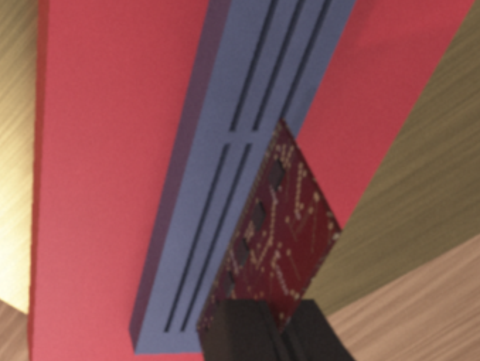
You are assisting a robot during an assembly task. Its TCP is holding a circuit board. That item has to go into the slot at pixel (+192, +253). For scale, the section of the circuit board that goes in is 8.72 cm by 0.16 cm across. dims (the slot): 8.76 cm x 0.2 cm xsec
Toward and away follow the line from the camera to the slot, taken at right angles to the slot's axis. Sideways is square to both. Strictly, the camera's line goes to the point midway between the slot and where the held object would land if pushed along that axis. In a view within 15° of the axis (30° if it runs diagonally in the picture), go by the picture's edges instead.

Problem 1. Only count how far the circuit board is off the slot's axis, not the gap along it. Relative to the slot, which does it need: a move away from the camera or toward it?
away
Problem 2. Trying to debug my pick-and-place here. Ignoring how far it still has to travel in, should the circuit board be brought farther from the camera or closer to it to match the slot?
Farther
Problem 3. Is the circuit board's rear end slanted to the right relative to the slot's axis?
no
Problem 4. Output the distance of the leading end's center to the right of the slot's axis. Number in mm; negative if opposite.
+14
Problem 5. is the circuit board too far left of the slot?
no
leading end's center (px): (231, 240)
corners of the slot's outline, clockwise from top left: (223, 149), (229, 149), (169, 329), (164, 329)
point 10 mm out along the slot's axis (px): (199, 271)
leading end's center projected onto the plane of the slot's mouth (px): (222, 222)
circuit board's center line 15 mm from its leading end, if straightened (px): (245, 270)
